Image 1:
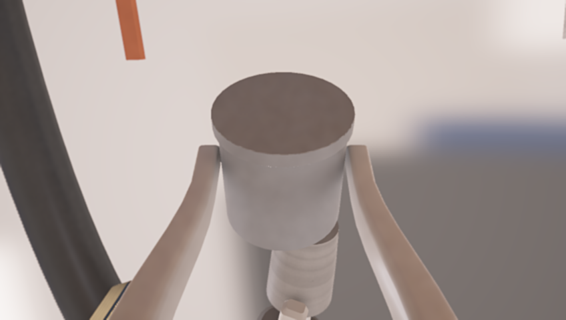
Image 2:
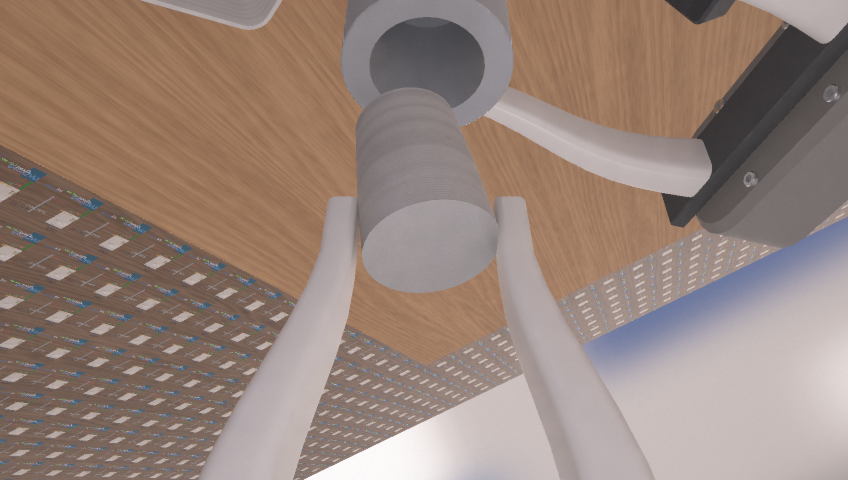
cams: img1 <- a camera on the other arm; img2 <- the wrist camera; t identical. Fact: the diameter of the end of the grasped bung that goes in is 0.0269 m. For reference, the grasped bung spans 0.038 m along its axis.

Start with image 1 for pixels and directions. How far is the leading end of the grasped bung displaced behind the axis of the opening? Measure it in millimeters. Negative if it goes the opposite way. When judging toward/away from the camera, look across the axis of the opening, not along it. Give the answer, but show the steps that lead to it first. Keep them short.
Image 1: leading end at (308, 223), opening at (282, 206)
Image 2: leading end at (405, 129), opening at (427, 68)
Let g be the gap along the axis, d the offset away from image 1's camera, and s the offset to the right in image 1
s ≈ 9.9 mm
In image 1 it looks 6.5 mm out along the axis: 0.69 g - 0.73 d + 0.03 s = 6.5
In image 2 it looks -5.1 mm across the axis (right is positive): -0.96 d - 0.26 s = -5.1
Solving: g = 11.8 mm, d = 2.6 mm
Answer: 2.6
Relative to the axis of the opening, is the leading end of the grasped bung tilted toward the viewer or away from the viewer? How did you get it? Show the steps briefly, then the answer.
Leading end at (308, 223)
30 mm back along its center line: (301, 277)
If it were straight, that would be at (305, 269)
The difference has a component of 8.6 px toward the viewer
At about 1.95 px/mm, that's 8.6 / 1.95 = 4.4 mm
Its back end leans asin(4.4 / 30) = 8° that way, so its leading end points away from the viewer
Answer: Away
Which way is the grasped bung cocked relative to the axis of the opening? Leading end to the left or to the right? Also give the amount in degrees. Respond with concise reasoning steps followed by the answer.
Leading end at (308, 223)
30 mm back along its center line: (301, 277)
If it were straight, that would be at (305, 269)
The difference has a component of 4.6 px to the left
At about 2.32 px/mm, that's 4.6 / 2.32 = 2.0 mm
Its back end leans asin(2.0 / 30) = 4° that way, so its leading end points to the right
Answer: 4 degrees right
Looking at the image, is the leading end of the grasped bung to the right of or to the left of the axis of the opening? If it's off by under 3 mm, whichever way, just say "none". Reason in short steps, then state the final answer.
Leading end at (308, 223), opening at (282, 206)
Gap along the axis ≈ 11.8 mm
Pushed straight in, it lands at (309, 202)
Its miss has a component of 26.4 px to the right
Scale that way ≈ 2.68 px/mm
Offset = 26.4 / 2.68 = 9.9 mm
Answer: Right
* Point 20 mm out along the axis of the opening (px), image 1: (282, 241)
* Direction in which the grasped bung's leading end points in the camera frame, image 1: [0.07, -0.84, -0.54]
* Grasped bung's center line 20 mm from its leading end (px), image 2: (418, 186)
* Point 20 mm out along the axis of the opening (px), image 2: (427, 123)
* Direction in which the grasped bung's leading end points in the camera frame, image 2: [-0.16, -0.74, 0.65]
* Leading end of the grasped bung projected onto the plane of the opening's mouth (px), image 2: (406, 97)
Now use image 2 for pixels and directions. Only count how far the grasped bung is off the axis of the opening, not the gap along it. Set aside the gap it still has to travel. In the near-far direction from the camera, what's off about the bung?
It's too far from the camera.
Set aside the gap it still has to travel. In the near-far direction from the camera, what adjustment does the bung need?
Move it nearer the camera.
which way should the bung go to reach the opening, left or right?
right
